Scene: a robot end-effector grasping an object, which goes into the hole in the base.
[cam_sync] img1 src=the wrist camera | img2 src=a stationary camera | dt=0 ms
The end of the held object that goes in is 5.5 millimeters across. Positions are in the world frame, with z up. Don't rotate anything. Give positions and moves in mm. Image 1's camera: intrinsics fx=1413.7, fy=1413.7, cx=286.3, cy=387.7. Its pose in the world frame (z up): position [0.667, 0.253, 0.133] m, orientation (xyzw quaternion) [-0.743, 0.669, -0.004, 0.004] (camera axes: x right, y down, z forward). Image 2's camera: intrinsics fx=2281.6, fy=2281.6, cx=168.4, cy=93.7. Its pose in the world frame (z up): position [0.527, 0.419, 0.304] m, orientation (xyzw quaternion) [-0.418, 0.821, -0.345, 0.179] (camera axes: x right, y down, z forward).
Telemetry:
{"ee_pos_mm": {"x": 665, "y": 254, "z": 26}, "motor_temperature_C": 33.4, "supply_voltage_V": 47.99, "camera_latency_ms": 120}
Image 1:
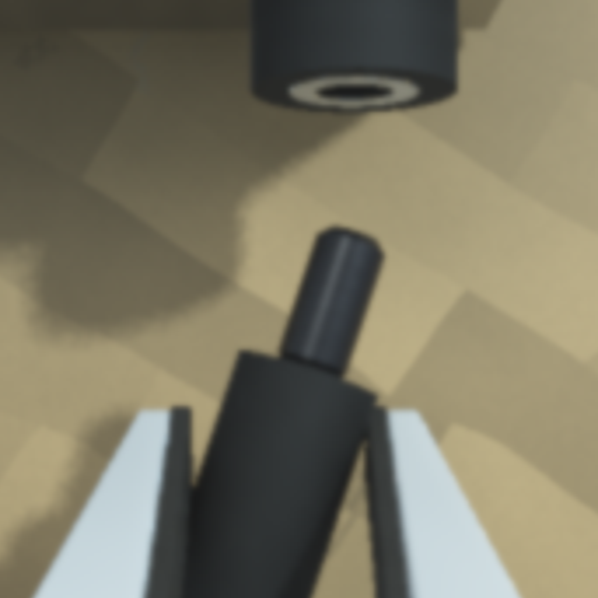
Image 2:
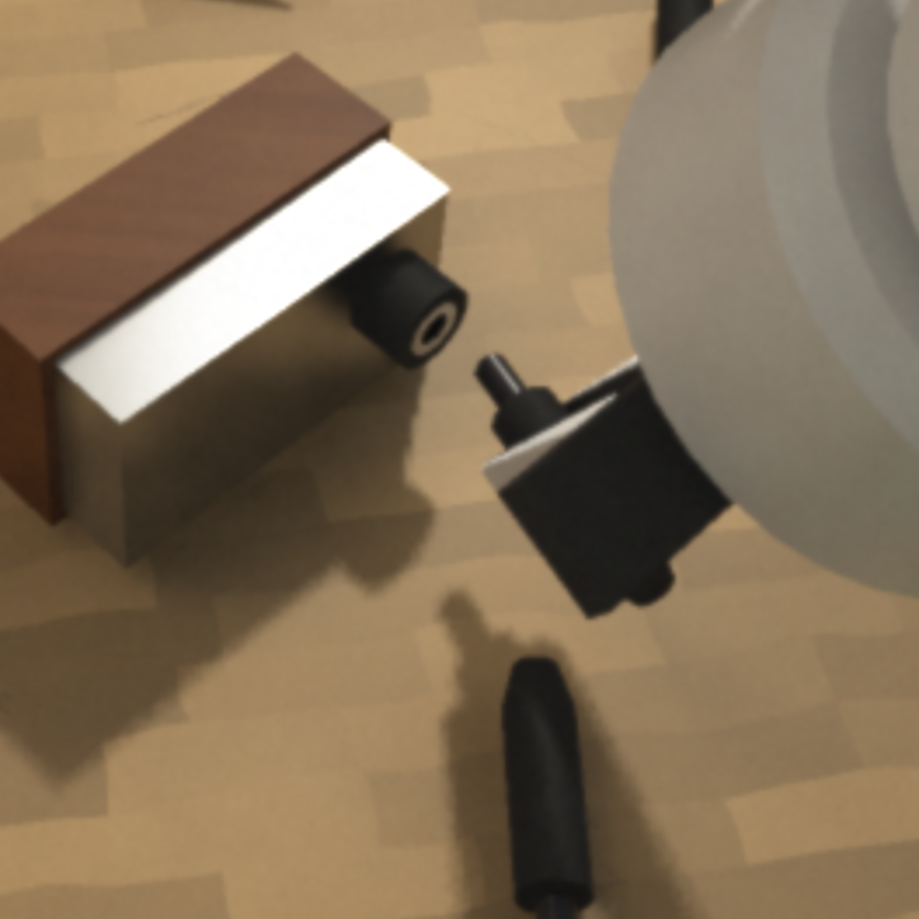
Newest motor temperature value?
33.4 C
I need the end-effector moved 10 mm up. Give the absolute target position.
{"x": 665, "y": 254, "z": 36}
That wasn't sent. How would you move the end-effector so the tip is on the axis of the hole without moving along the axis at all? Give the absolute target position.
{"x": 665, "y": 254, "z": 24}
